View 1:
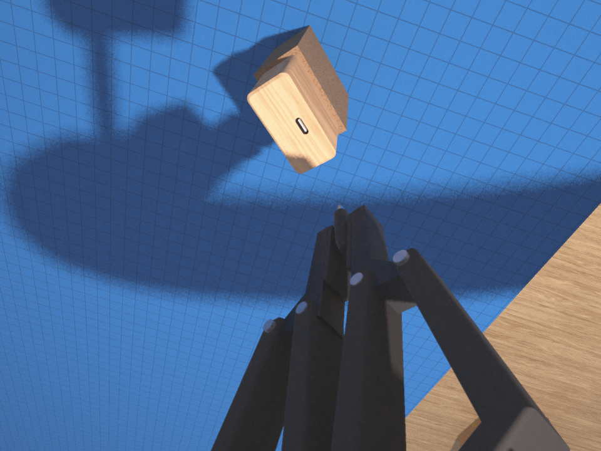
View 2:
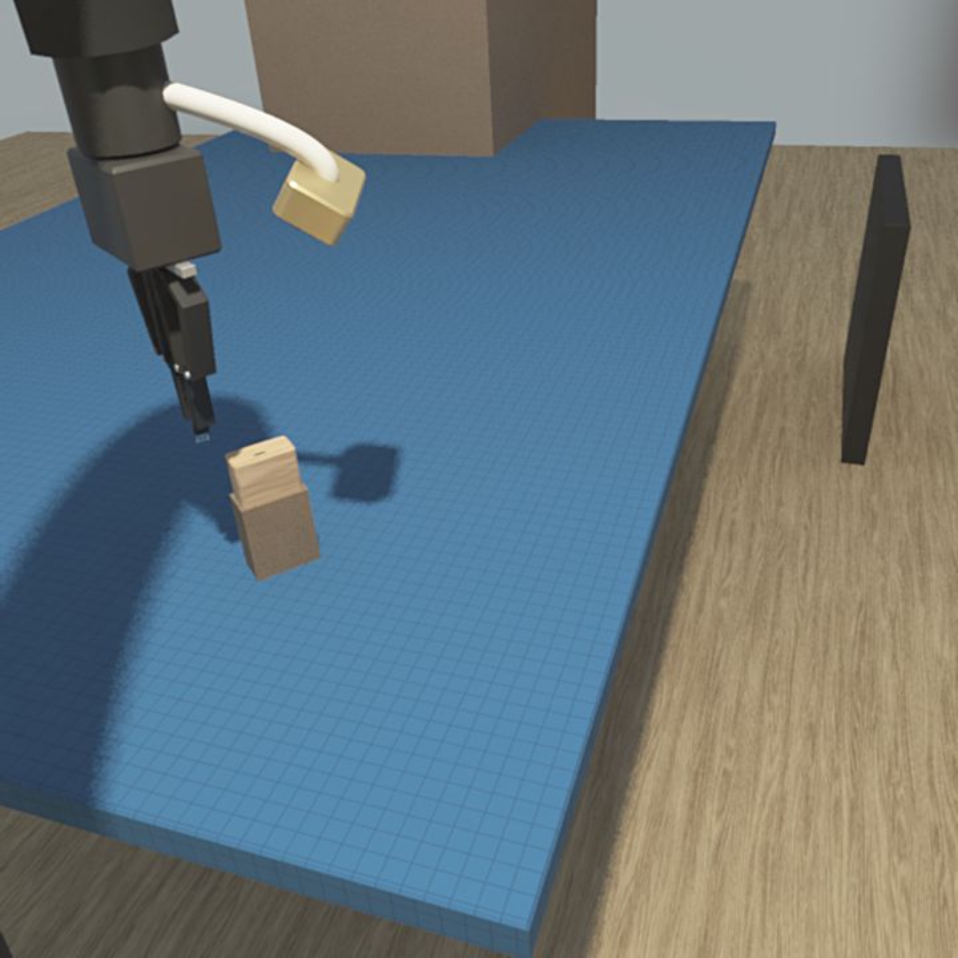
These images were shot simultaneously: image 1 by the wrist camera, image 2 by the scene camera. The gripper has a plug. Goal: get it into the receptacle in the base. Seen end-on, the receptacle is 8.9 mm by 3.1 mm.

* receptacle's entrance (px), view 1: [302, 126]
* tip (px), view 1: [343, 211]
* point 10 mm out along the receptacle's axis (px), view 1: [299, 134]
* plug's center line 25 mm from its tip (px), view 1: [346, 237]
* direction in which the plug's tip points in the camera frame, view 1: [0.05, -0.44, 0.90]
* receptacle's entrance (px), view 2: [259, 453]
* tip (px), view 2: [202, 440]
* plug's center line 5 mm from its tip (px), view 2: [201, 434]
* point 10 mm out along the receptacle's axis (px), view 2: [257, 441]
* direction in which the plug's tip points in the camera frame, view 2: [-0.10, 0.80, 0.59]
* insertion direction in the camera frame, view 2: [0.06, 0.84, 0.54]
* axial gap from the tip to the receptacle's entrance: 25 mm
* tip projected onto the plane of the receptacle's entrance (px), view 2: [210, 471]
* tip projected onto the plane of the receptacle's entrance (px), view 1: [345, 185]
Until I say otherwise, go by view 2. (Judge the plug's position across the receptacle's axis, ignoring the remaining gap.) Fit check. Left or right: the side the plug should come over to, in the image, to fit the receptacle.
Right
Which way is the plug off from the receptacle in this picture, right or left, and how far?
Left, 36 mm
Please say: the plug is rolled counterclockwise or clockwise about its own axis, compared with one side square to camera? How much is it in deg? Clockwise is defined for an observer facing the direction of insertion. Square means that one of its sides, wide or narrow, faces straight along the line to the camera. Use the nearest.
Hard to tell from this view: probably between 11° counterclockwise and 60° counterclockwise. I'd look again from closer, or from another side.
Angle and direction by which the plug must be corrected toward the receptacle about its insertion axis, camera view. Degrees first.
8° clockwise
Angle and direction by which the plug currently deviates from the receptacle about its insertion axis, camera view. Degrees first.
8° counterclockwise
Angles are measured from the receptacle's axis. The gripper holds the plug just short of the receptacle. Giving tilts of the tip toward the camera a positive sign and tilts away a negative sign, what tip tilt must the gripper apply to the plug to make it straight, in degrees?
+7°
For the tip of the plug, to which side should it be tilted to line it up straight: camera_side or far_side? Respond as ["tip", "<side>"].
["tip", "camera_side"]
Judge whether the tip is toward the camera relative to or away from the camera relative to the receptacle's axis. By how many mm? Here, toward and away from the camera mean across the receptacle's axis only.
toward, 10 mm
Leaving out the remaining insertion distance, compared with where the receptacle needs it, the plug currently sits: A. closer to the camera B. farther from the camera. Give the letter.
A
